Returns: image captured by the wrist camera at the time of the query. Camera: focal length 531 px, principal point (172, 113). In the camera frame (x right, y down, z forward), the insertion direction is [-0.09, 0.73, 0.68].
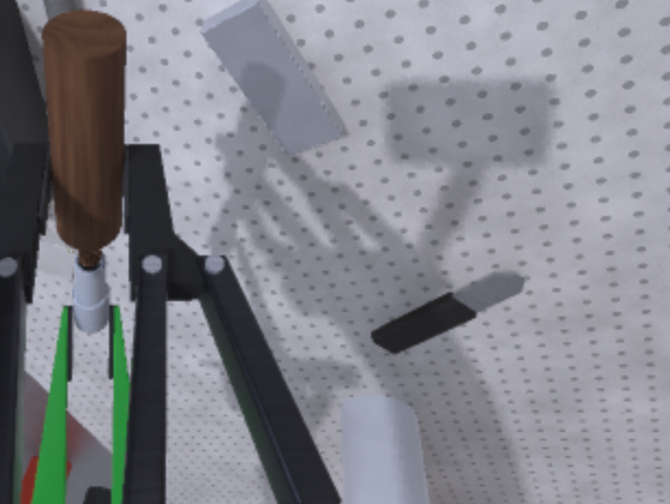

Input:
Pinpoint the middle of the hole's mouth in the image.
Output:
(90, 260)
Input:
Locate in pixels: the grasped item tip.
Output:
(90, 257)
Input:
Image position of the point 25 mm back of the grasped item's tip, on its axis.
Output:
(89, 216)
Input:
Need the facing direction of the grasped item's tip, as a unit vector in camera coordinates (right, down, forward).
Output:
[-0.09, 0.72, 0.68]
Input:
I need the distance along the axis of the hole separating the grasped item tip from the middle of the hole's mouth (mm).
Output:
1.8 mm
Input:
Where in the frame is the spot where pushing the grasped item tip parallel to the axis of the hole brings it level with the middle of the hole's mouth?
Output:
(90, 260)
